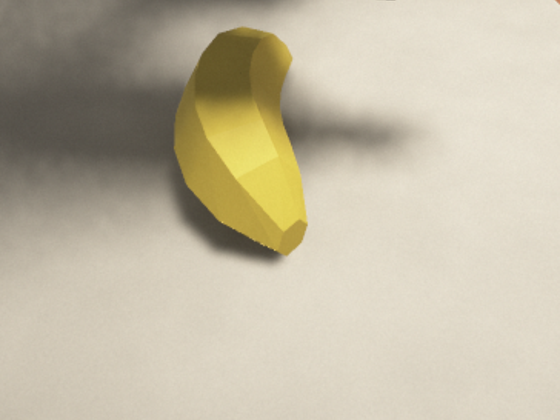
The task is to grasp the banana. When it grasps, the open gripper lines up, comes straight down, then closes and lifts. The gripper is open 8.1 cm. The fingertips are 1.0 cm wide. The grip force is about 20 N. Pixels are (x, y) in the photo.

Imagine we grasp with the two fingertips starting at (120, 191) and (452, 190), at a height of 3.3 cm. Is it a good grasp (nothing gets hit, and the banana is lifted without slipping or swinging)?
No
